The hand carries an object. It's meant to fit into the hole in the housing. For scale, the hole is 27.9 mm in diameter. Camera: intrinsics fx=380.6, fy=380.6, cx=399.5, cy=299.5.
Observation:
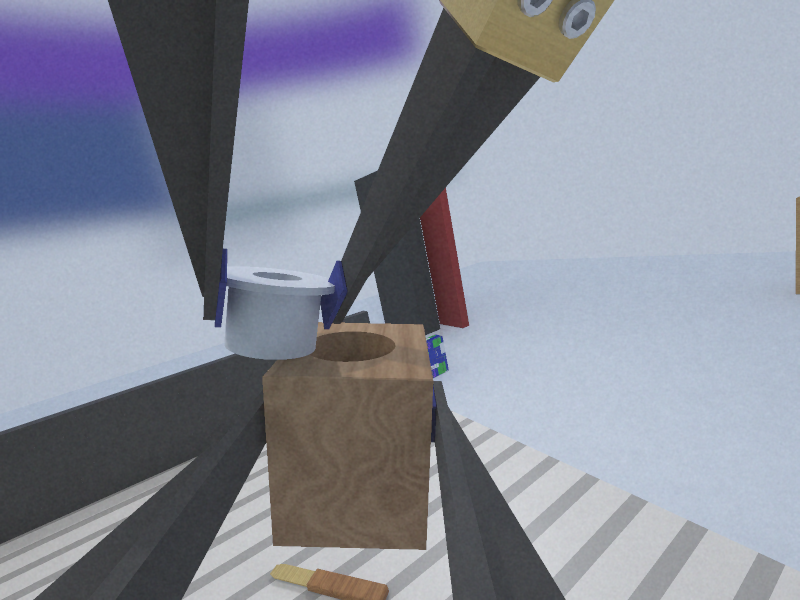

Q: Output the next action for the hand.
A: Tilt the object's back end 8 deg left, pivoting on its leading end. Move the object 23.1 mm right and 1.2 mm away from the camera. Then push it straight in.
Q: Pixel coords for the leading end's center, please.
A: [271, 344]
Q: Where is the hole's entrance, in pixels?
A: [350, 344]
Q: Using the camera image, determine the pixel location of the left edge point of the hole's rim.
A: [304, 347]
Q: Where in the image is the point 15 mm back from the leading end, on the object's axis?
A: [276, 294]
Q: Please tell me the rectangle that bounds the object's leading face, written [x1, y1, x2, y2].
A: [224, 332, 315, 359]
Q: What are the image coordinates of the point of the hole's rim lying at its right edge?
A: [394, 342]
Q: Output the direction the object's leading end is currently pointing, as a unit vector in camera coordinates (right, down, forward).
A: [-0.14, 0.98, 0.16]
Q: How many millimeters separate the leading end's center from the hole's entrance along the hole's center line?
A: 1.9 mm
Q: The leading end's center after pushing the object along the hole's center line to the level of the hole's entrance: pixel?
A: [271, 350]
